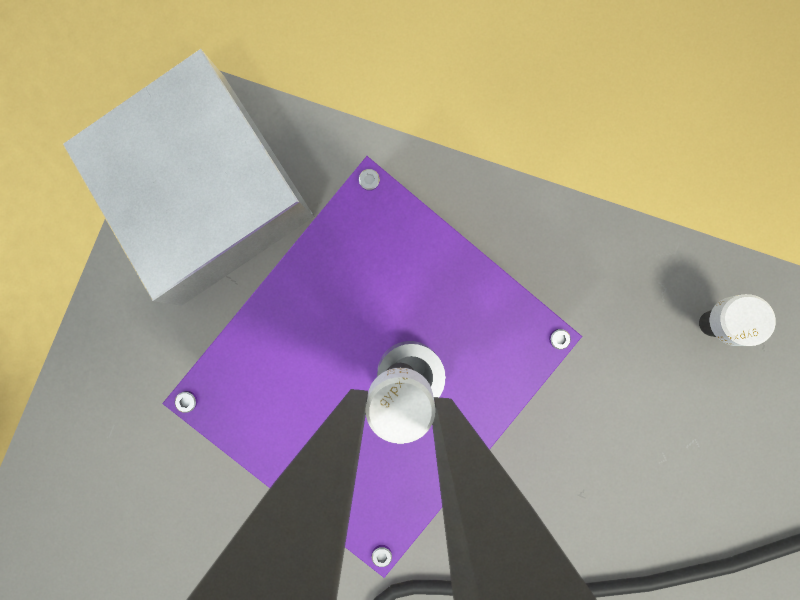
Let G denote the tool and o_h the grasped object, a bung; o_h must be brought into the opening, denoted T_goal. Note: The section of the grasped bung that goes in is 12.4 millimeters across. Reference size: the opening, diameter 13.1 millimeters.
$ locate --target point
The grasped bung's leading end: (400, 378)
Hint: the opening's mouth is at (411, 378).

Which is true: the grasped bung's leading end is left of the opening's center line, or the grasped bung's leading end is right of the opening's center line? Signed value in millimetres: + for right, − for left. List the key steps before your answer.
Tip at (400, 378), opening at (411, 378)
Gap along the axis ≈ 2.3 mm
Pushed straight in, it lands at (400, 377)
Its miss has a component of 11.3 px left
Scale that way ≈ 3.34 px/mm
Offset = 11.3 / 3.34 = 3.4 mm
Answer: -3.4

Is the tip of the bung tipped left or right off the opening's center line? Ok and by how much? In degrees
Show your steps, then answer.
Tip at (400, 378)
20 mm back along its center line: (400, 403)
If it were straight, that would be at (403, 392)
The difference has a component of 3.5 px left
At about 3.89 px/mm, that's 3.5 / 3.89 = 0.9 mm
Its tail end leans asin(0.9 / 20) = 3° that way, so its tip points right
Answer: right, 3 degrees

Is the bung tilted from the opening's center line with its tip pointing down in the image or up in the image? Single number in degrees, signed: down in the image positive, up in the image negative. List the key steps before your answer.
Tip at (400, 378)
20 mm back along its center line: (400, 403)
If it were straight, that would be at (403, 392)
The difference has a component of 11.2 px down in the image
At about 3.87 px/mm, that's 11.2 / 3.87 = 2.9 mm
Its tail end leans asin(2.9 / 20) = 8° that way, so its tip points up in the image
Answer: -8

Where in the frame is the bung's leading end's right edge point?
(416, 378)

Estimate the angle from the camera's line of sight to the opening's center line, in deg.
11 degrees

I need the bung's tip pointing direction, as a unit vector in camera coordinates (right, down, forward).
[0.00, -0.17, 0.98]

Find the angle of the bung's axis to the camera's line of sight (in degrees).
18 degrees

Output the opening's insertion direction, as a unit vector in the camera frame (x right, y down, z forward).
[-0.05, -0.03, 1.00]

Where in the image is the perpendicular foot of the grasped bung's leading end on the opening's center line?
(411, 379)
